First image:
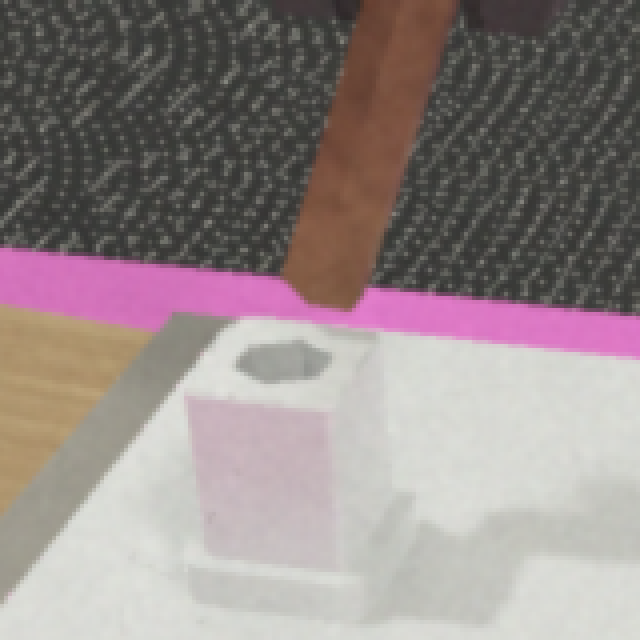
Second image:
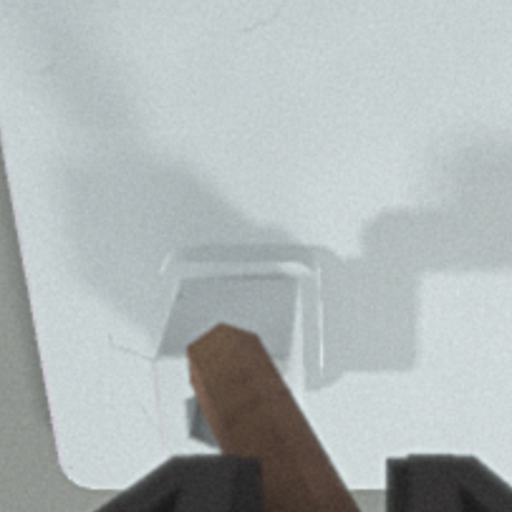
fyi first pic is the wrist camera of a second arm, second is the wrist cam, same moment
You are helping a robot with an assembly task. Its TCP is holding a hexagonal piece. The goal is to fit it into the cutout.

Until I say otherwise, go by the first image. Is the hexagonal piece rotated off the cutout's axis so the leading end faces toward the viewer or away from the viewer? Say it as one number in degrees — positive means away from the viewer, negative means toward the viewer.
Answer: 7
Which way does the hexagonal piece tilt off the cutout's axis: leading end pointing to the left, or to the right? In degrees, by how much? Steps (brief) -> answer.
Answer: Leading end at (323, 286)
20 mm back along its center line: (387, 79)
If it were straight, that would be at (302, 57)
The difference has a component of 81.8 px to the right
At about 12.1 px/mm, that's 81.8 / 12.1 = 6.8 mm
Its rear end leans asin(6.8 / 20) = 20° that way, so its leading end points to the left
Answer: 20° left
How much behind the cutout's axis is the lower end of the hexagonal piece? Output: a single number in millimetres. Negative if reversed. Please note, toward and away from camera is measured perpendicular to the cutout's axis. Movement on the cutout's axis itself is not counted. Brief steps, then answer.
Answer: The first image: leading end at (323, 286), cutout at (284, 360)
The second image: leading end at (223, 358), cutout at (225, 419)
Let g be the gap along the axis, d the offset away from the first image's camera, and s the offset to the right in the first image
s ≈ 4.0 mm
In the first image it looks 6.0 mm out along the axis: 0.9 g + 0.44 d = 6.0
In the second image it looks -5.6 mm out along the axis: 0.59 g - 0.67 d - 0.46 s = -5.6
Solving: g = 2.7 mm, d = 8.0 mm
Answer: 8.0
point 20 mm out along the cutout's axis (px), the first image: (260, 130)
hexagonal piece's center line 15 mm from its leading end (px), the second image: (268, 445)
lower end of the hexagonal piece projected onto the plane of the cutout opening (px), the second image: (226, 342)
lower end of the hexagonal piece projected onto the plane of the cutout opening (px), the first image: (325, 316)
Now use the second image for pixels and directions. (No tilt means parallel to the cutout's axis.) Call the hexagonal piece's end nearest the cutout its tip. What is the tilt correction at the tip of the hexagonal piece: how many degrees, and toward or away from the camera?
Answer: 6° toward the camera
